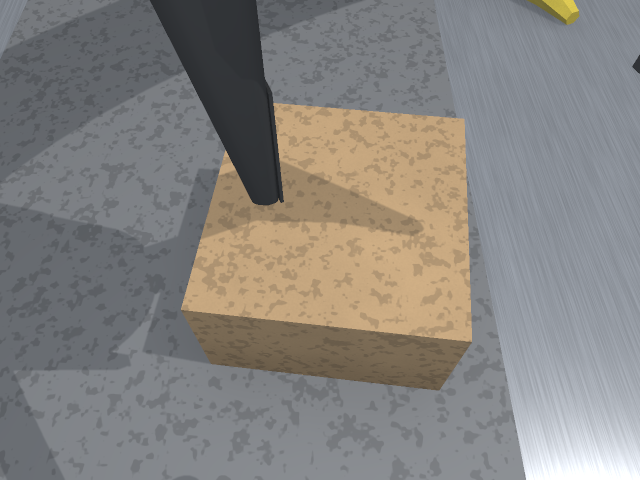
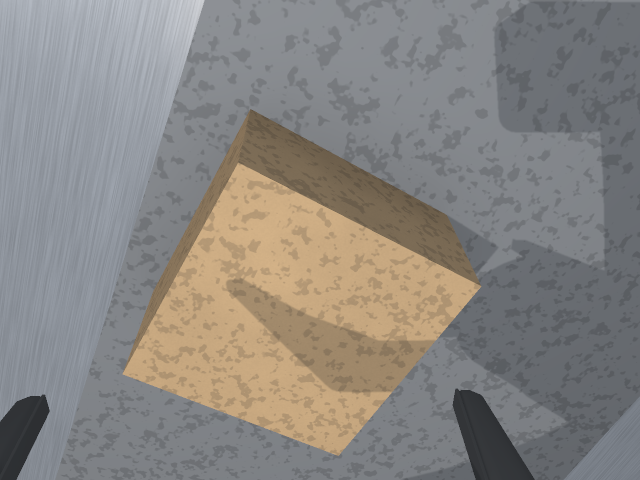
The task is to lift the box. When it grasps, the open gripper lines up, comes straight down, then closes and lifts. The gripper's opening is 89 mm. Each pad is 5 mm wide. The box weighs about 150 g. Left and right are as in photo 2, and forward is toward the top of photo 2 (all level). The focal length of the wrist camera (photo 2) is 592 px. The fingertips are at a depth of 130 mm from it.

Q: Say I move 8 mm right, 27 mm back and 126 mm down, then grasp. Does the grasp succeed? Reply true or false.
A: false
